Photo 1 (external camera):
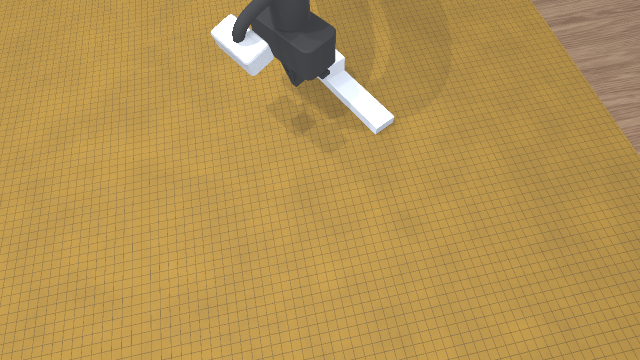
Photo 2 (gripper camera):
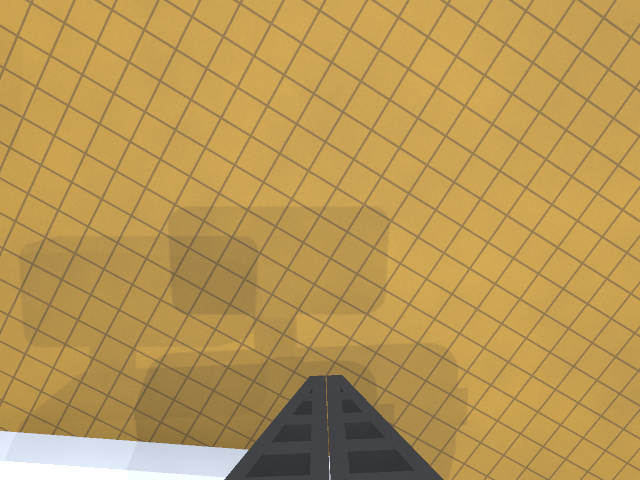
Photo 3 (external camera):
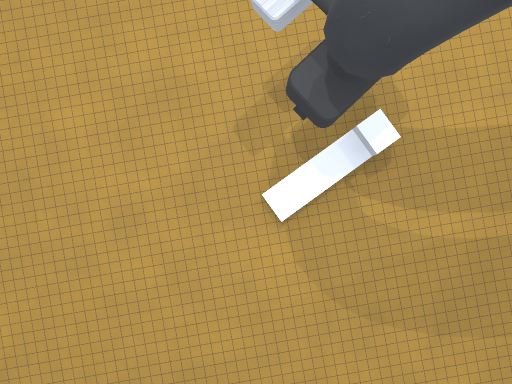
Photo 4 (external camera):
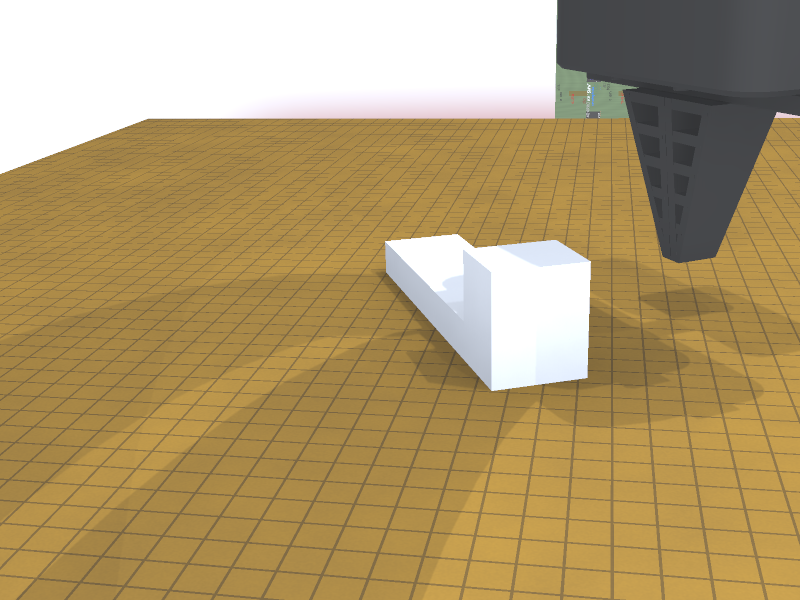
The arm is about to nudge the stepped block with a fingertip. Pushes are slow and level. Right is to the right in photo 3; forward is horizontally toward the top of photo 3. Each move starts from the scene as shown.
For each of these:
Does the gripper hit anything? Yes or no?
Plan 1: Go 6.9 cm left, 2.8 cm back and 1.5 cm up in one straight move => No
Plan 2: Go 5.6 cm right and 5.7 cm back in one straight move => Yes
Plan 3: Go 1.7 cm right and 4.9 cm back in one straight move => Yes
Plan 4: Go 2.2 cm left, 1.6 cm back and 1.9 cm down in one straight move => No
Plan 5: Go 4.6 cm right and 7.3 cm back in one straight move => Yes
